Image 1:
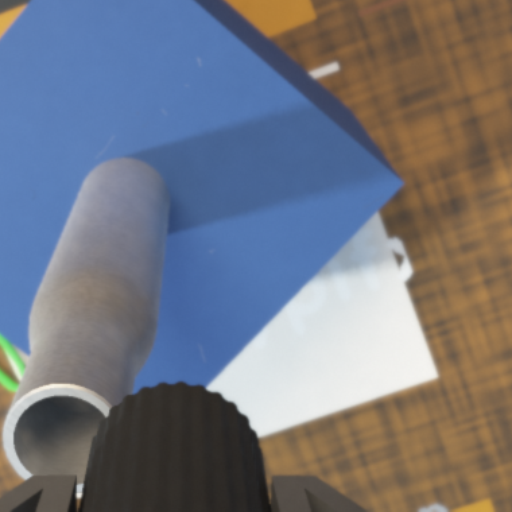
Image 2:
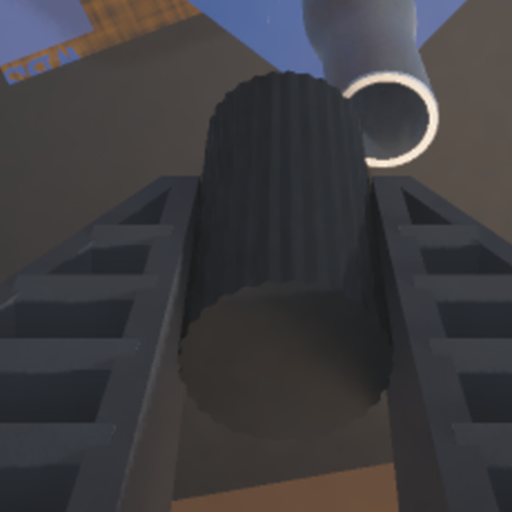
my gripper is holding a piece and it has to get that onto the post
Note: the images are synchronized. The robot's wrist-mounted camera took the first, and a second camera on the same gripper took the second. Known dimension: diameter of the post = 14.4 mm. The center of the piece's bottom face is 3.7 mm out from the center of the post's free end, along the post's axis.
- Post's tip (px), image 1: x=63, y=441
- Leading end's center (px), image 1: x=175, y=463
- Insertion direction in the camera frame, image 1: [0.02, -0.23, 0.97]
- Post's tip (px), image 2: x=384, y=121
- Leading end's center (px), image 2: x=284, y=136
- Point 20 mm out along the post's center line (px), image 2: x=409, y=226
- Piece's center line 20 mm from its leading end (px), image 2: x=285, y=262
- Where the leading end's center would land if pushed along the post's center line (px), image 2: x=284, y=120
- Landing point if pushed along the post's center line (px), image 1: x=176, y=444

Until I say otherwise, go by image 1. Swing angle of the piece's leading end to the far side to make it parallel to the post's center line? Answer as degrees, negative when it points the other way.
-4

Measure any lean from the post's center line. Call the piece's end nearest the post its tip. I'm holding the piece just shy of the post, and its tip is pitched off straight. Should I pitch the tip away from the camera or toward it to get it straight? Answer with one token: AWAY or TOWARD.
TOWARD

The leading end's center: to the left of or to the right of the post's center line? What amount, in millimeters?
13.0 mm right

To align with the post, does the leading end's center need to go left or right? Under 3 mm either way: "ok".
Left
